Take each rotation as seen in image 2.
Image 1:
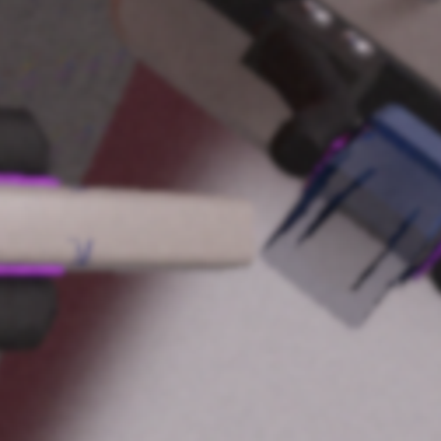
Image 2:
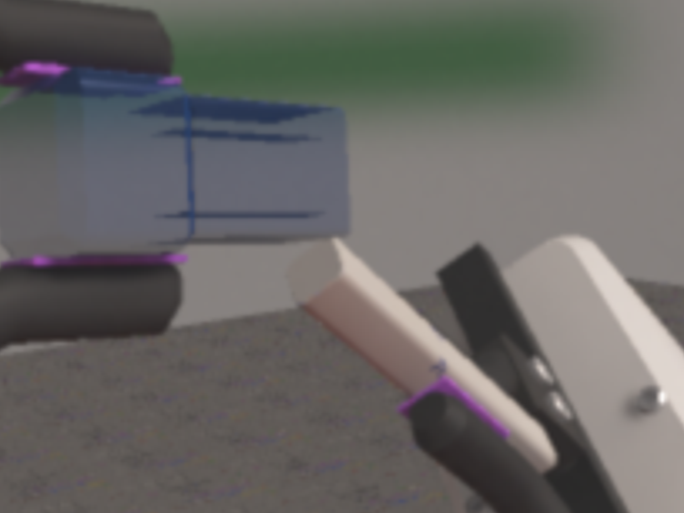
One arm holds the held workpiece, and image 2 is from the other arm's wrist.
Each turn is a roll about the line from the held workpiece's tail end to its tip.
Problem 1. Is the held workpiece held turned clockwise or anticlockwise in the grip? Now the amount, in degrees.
0°
